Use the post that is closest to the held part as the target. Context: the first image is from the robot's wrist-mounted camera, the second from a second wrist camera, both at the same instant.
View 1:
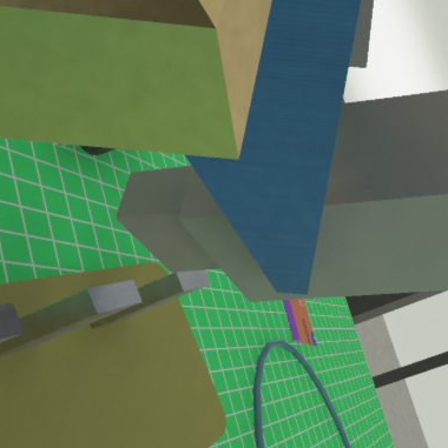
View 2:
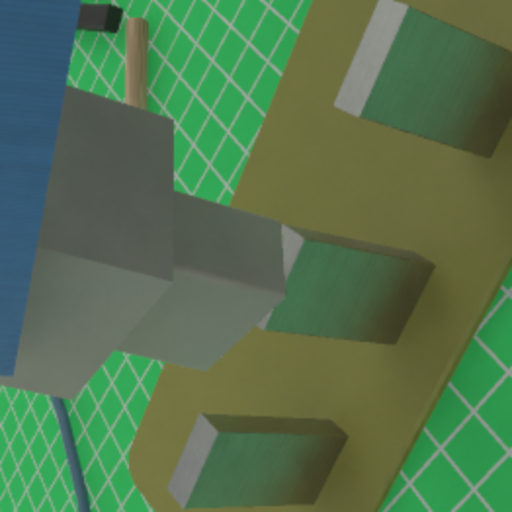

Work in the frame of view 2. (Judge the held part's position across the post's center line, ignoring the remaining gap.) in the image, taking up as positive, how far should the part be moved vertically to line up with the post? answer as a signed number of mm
+4.5 mm
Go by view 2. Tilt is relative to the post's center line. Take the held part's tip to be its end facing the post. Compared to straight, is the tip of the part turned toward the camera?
Yes
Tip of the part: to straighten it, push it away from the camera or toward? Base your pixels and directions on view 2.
Away
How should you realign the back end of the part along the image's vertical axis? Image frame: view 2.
Tilt it down
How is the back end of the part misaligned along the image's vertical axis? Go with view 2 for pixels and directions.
Tilted up
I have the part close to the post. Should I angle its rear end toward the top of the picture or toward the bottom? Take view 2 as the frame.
Bottom
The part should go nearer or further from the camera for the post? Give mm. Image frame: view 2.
Further, 12.2 mm.
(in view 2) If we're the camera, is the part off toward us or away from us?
toward us
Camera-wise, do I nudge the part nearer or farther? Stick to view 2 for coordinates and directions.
farther
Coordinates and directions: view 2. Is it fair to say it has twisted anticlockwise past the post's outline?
No
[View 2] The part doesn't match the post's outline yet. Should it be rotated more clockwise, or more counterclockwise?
It should be rotated more counterclockwise.
